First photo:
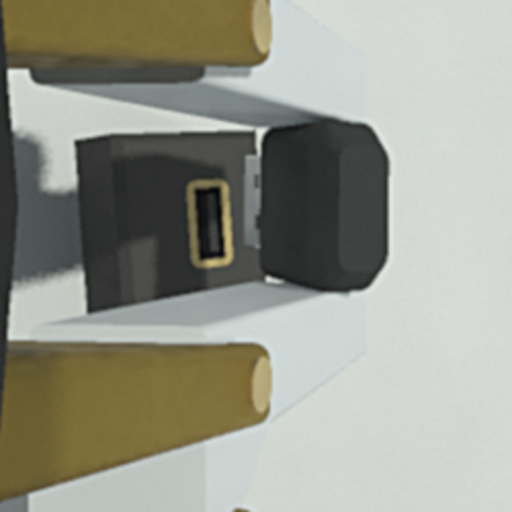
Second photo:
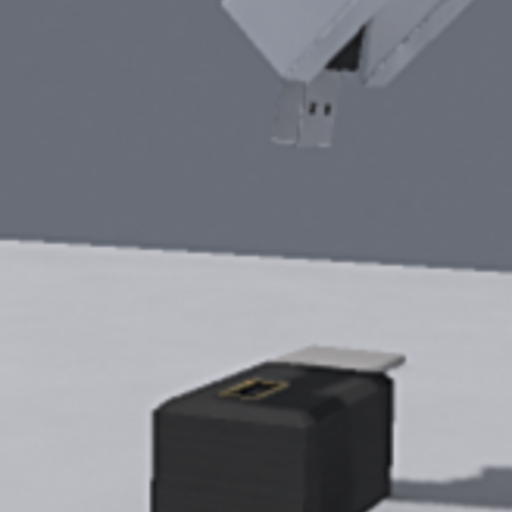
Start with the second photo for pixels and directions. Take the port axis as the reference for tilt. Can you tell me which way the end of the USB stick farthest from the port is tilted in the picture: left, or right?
Right
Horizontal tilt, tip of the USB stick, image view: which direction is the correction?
Right
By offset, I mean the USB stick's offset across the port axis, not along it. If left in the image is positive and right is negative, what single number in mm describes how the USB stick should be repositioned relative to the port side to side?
+6 mm
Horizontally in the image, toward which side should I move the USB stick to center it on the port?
The left.
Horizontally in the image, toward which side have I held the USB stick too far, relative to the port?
The right.
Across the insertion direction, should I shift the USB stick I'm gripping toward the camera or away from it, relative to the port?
I should shift it away from the camera.
